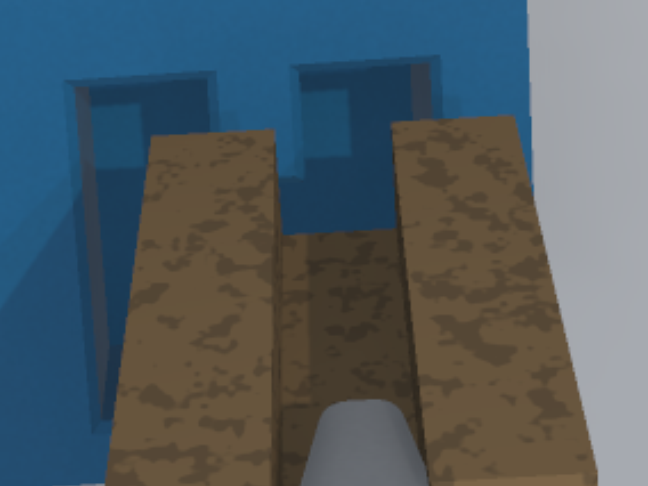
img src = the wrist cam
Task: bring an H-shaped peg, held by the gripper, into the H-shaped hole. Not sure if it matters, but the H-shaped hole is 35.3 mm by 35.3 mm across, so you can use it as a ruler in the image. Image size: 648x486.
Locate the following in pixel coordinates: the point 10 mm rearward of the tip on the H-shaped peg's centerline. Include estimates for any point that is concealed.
(344, 332)
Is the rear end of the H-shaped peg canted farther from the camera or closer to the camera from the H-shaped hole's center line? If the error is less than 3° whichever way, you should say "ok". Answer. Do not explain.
Farther
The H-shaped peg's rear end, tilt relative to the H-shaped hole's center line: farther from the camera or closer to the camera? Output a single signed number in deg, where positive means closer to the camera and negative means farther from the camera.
-11
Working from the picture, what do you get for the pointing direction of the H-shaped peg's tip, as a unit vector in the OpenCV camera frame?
[-0.02, -0.39, 0.92]
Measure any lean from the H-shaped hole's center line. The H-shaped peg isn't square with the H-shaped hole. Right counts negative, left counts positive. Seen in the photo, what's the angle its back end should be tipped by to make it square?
-4°
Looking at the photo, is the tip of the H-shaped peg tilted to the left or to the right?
To the right.
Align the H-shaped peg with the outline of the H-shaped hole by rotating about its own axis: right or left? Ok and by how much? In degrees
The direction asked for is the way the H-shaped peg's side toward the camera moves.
1° right
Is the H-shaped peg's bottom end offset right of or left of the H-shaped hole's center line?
Right
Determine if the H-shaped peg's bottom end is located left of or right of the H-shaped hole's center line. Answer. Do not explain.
Right
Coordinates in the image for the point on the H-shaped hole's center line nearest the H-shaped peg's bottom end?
(266, 275)
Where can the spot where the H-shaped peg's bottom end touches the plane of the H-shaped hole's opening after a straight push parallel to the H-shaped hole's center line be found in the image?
(335, 245)
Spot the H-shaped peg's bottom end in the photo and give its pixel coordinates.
(342, 273)
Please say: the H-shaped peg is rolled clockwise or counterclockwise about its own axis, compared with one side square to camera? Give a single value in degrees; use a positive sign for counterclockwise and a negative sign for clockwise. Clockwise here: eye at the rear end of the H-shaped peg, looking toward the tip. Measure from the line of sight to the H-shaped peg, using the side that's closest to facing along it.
1
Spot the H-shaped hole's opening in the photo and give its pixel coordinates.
(263, 247)
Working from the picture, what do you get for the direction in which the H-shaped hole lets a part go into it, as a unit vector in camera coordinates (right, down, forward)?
[-0.07, -0.19, 0.98]
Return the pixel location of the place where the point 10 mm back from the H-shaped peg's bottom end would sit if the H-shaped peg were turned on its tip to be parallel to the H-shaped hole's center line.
(350, 312)
